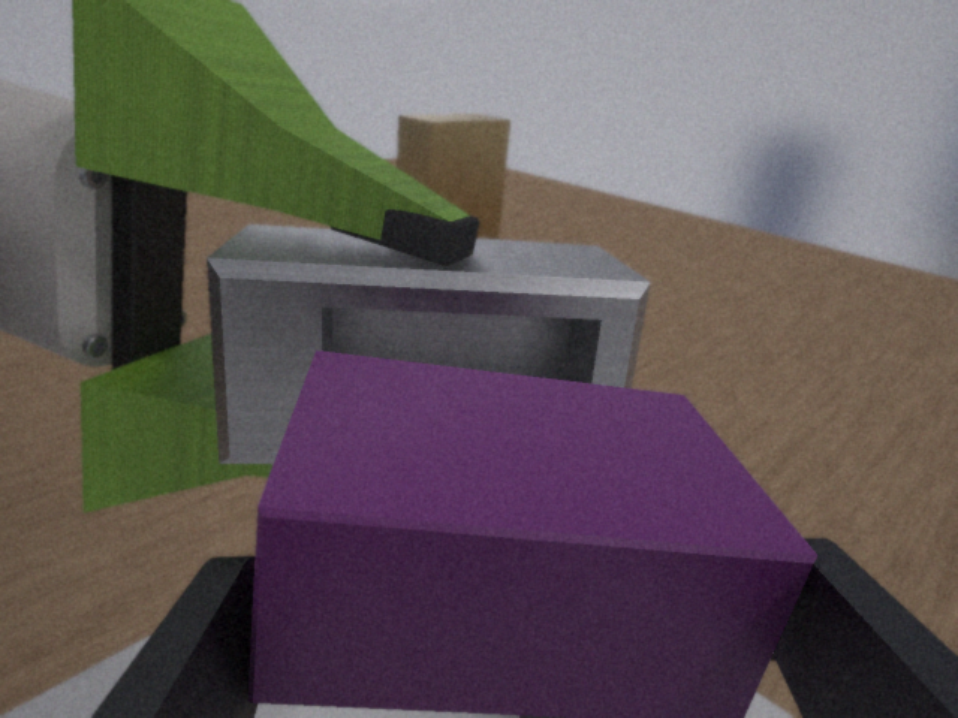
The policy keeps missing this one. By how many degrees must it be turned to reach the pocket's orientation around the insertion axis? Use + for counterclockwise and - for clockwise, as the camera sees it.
5°
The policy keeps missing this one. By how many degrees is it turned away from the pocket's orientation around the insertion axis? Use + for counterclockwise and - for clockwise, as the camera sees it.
-5°
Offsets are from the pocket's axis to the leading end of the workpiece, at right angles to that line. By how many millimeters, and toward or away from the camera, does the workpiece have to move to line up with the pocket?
2.5 mm away from the camera.
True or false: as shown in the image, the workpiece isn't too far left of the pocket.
True
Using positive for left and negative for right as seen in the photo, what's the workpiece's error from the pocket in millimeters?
-1.8 mm
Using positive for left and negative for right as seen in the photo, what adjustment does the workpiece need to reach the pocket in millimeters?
+1.8 mm
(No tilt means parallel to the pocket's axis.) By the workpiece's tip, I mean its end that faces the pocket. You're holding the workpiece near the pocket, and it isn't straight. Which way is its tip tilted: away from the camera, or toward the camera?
toward
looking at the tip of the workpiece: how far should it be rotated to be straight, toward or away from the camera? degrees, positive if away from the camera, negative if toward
+2°
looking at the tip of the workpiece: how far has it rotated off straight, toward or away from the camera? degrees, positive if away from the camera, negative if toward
-2°
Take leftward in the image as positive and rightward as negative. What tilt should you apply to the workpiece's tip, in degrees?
2°
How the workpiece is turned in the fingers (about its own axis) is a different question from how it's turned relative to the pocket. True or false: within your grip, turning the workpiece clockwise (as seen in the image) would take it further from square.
True
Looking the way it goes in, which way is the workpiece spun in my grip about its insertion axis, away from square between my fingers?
Clockwise
